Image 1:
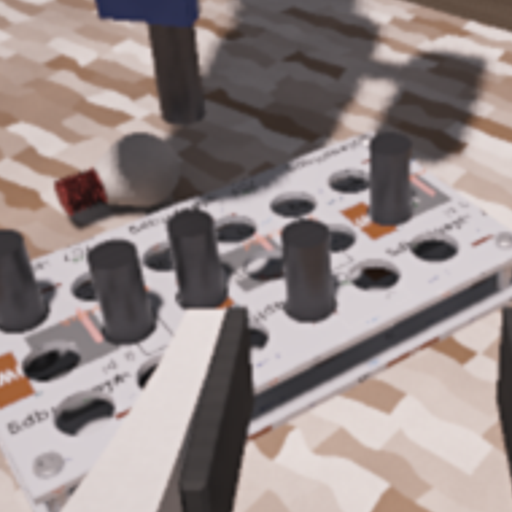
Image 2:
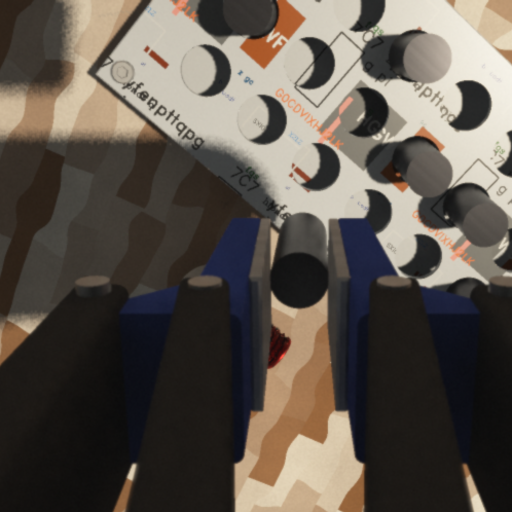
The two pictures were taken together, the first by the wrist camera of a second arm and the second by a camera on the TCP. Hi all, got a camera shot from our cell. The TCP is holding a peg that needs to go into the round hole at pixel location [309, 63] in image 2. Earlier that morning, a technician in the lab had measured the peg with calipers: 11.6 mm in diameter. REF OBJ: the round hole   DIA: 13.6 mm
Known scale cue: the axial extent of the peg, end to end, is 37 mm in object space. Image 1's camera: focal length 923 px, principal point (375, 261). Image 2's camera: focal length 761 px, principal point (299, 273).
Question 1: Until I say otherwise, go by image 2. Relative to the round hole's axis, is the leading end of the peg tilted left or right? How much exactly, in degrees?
Right, 1.4°
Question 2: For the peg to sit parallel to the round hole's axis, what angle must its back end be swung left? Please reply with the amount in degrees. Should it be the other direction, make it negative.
-1.4
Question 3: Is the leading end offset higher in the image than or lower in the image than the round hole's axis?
Lower
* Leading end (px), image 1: (183, 114)
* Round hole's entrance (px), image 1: (332, 238)
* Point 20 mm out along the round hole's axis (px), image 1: (328, 176)
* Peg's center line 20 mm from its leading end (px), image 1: (173, 42)
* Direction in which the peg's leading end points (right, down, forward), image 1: [-0.01, 0.79, 0.61]
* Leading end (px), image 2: (302, 235)
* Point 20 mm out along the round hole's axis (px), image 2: (310, 66)
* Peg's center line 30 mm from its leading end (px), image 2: (299, 270)
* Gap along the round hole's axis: 32.5 mm
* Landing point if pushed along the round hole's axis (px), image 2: (302, 206)
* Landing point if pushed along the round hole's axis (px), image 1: (199, 216)
